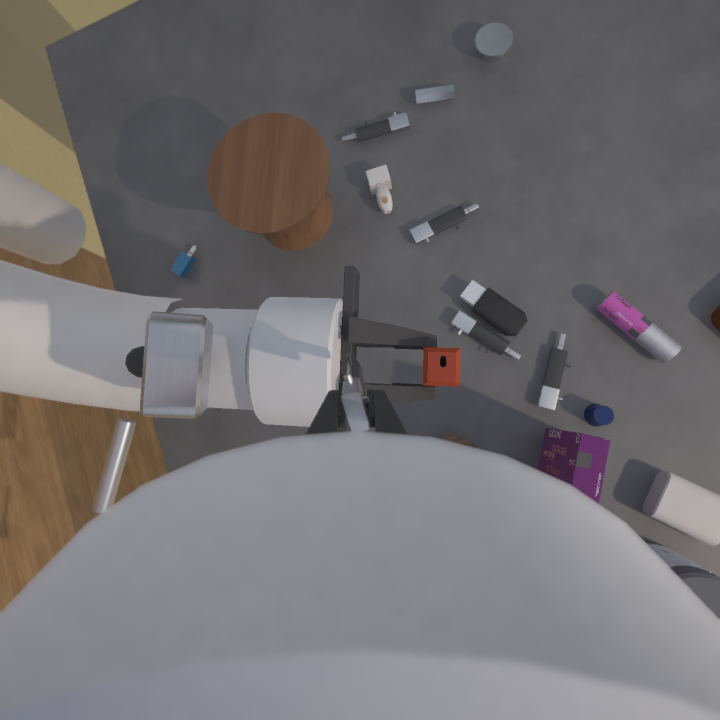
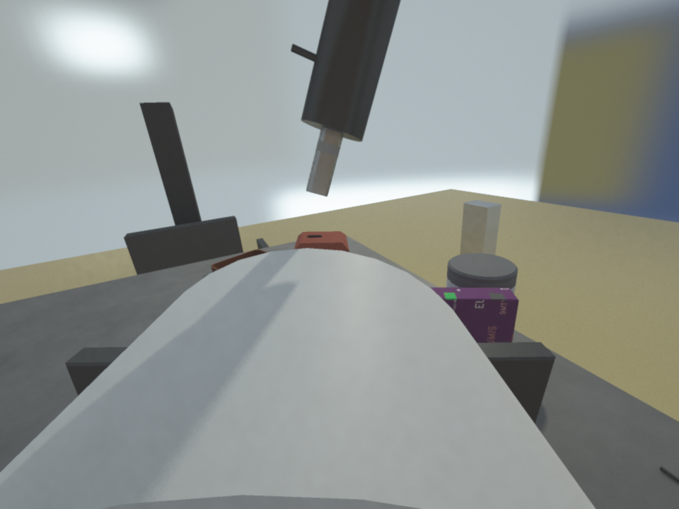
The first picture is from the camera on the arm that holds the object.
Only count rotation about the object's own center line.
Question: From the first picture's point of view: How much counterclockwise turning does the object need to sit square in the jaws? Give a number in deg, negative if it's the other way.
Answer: -16
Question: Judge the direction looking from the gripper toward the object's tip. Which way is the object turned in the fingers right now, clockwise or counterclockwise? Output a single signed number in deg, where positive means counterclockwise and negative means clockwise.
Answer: 16
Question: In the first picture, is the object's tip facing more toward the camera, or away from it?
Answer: Away
